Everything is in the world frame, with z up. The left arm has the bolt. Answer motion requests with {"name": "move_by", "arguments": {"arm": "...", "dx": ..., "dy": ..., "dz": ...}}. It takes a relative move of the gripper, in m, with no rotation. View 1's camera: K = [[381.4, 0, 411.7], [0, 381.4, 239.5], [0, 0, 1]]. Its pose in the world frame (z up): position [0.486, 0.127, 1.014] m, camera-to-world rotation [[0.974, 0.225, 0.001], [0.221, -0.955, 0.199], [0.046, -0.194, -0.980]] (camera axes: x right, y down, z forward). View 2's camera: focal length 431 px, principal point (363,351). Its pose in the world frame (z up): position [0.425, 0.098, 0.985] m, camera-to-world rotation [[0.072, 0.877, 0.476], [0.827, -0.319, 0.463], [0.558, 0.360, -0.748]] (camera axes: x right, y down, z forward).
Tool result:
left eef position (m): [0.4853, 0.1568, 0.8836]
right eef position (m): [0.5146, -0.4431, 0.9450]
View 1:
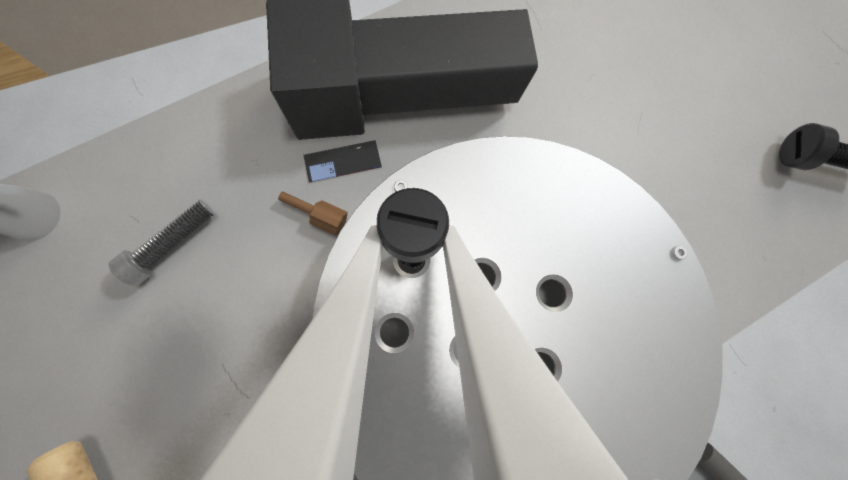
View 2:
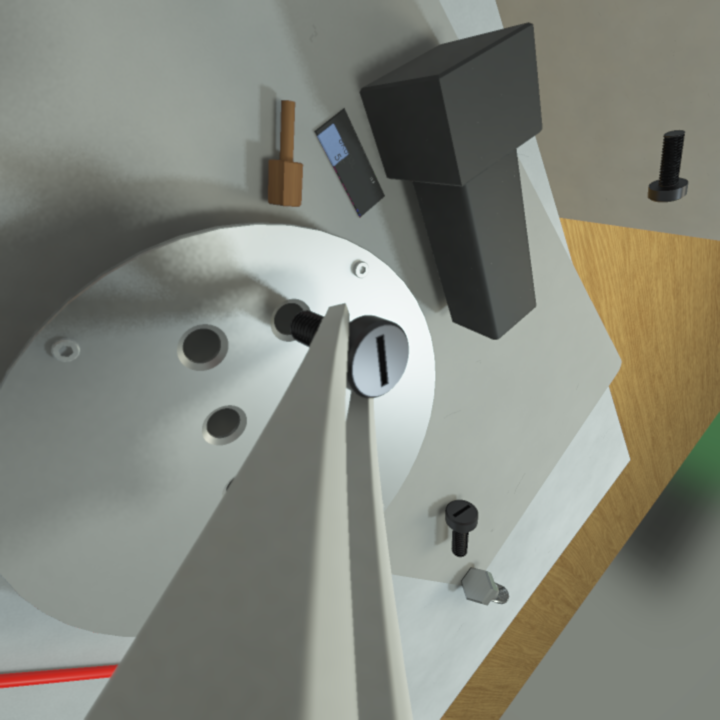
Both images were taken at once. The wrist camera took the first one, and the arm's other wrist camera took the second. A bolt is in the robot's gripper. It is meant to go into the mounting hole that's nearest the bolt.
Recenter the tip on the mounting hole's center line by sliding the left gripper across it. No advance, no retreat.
{"name": "move_by", "arguments": {"arm": "left", "dx": 0.0002, "dy": -0.0010, "dz": 0.0000}}
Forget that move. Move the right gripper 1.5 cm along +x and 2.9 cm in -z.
{"name": "move_by", "arguments": {"arm": "right", "dx": 0.0150, "dy": 0.0000, "dz": -0.0290}}
